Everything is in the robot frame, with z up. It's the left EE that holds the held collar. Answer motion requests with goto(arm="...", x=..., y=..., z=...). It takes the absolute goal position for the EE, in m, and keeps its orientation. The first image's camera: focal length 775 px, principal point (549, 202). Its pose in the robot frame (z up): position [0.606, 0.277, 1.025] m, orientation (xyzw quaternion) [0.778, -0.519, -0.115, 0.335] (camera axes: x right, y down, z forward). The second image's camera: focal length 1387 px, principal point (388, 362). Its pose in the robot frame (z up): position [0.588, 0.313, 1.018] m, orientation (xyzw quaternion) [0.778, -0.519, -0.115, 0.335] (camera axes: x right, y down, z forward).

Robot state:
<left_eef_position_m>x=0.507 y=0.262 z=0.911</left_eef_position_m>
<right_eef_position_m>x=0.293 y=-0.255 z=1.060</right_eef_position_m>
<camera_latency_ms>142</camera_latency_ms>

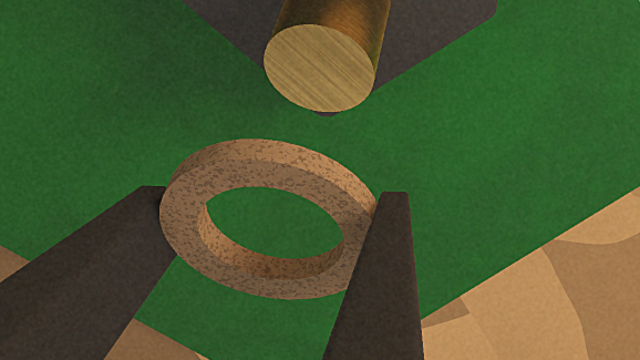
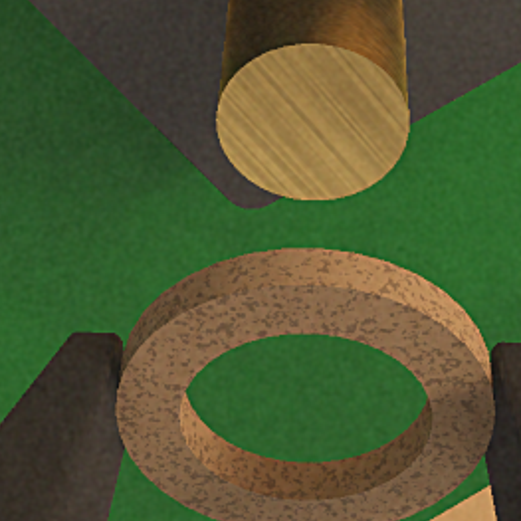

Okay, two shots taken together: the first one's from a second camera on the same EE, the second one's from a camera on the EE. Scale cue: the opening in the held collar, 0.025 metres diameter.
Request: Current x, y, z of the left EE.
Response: x=0.507 y=0.262 z=0.911

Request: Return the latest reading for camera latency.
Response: 142 ms

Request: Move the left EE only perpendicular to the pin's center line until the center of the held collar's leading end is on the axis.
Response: goto(arm="left", x=0.508, y=0.262, z=0.911)

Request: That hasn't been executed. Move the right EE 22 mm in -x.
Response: goto(arm="right", x=0.271, y=-0.255, z=1.060)
